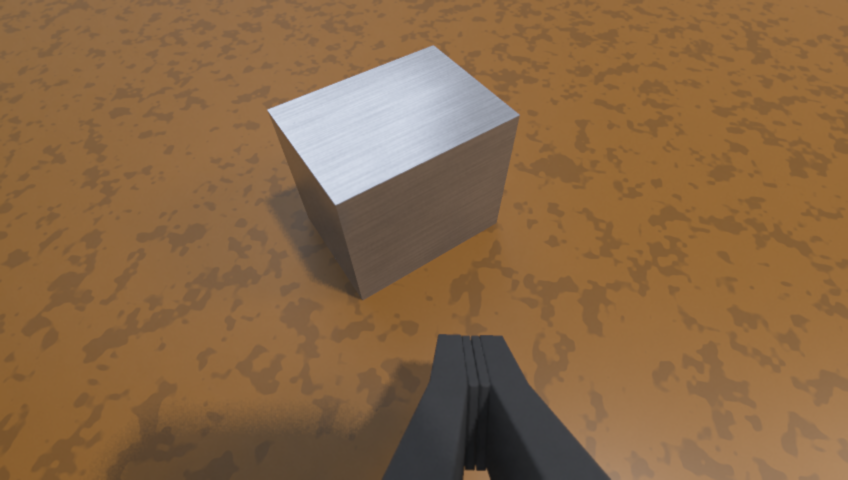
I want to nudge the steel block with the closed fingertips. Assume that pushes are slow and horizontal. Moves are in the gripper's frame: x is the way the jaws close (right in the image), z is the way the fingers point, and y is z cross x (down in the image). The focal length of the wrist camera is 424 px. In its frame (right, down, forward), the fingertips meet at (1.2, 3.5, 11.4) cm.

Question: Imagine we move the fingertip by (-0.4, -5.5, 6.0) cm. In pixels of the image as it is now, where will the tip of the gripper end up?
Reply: (450, 156)

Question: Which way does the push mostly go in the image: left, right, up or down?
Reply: up

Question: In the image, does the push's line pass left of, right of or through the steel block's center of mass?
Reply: Right of it

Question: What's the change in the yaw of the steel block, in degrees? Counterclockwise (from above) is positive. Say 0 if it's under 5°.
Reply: 38

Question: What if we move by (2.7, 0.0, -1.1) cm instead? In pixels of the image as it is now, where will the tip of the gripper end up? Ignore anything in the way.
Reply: (586, 399)

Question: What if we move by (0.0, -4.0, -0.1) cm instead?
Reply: (475, 224)
